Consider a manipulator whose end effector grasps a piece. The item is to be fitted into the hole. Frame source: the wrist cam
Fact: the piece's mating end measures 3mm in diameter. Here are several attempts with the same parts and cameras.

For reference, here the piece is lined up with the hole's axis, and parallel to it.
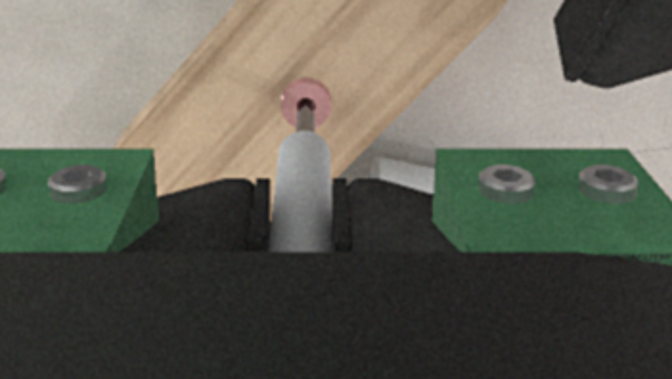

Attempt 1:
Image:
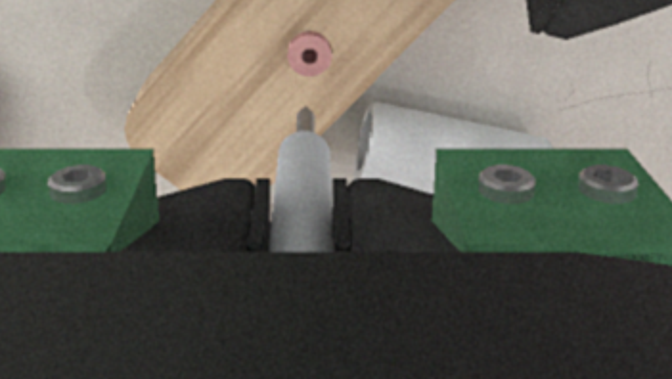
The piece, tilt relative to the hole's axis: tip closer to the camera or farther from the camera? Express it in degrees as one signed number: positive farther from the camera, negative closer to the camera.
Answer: 3

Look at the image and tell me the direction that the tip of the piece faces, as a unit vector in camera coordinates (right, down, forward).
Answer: [0.00, -0.33, 0.94]
